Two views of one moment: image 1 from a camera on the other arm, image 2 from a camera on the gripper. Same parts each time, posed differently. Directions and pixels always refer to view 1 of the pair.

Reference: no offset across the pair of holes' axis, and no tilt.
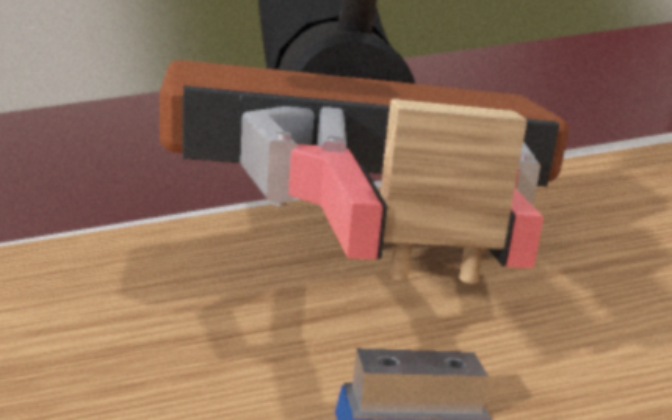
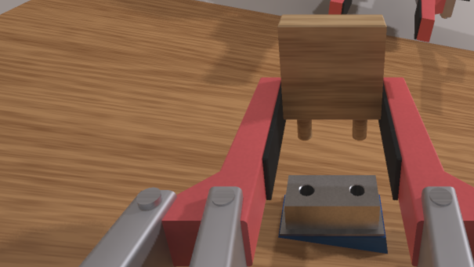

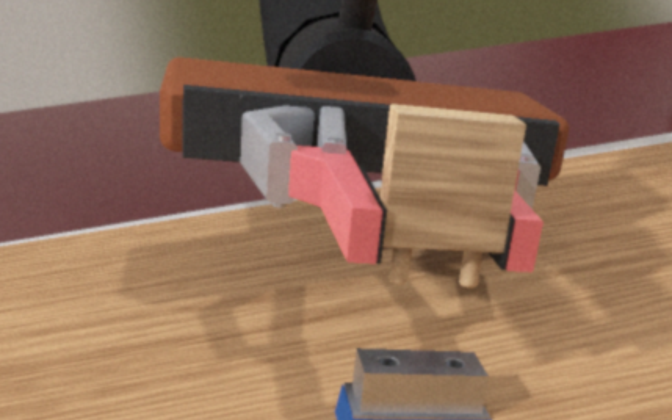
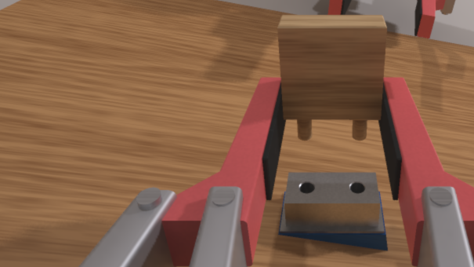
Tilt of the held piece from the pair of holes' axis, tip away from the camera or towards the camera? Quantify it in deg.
0°
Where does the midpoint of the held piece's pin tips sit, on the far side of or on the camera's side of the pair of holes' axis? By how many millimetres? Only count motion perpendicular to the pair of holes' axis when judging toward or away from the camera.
Camera's side, 0.2 mm
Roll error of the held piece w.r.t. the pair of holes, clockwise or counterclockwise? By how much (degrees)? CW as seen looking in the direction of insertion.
0°

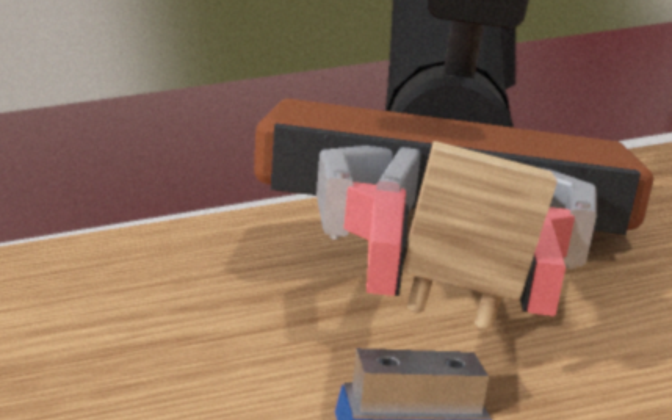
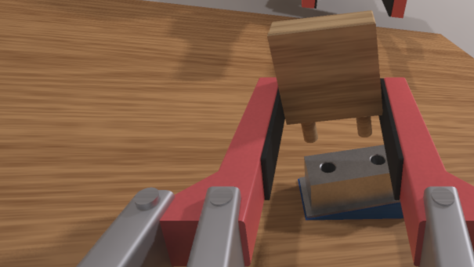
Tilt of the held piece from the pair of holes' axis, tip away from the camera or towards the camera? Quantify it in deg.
Towards, 3°
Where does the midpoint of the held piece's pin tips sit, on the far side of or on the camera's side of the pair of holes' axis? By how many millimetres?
Far side, 2.0 mm
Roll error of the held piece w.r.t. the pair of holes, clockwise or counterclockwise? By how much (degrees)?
Clockwise, 12°

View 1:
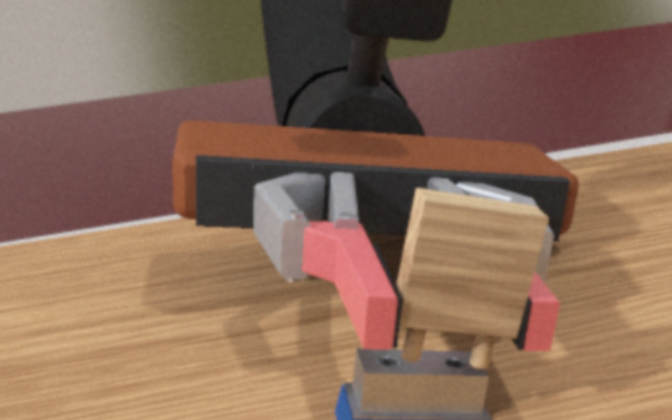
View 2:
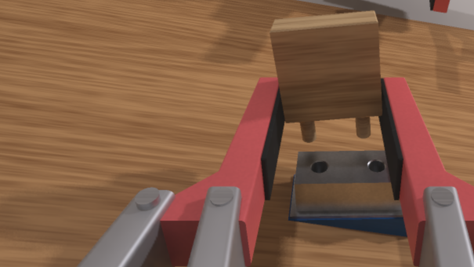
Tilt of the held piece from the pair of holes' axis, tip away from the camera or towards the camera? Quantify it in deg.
Towards, 1°
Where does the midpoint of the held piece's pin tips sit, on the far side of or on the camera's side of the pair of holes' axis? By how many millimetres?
Camera's side, 7.9 mm
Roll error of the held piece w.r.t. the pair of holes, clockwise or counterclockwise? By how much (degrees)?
0°

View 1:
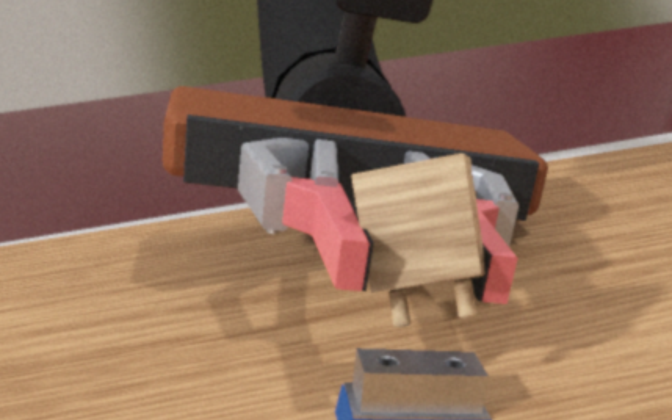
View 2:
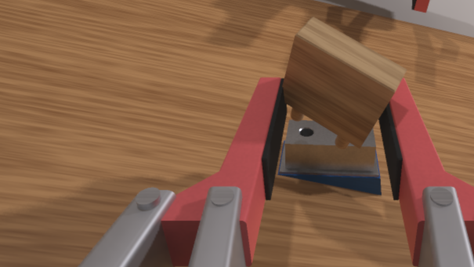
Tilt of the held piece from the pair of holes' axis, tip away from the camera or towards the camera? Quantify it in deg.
Towards, 19°
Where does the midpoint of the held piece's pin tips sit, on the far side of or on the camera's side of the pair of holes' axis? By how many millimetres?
Far side, 10.1 mm
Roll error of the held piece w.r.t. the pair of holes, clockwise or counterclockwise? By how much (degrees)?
Clockwise, 25°
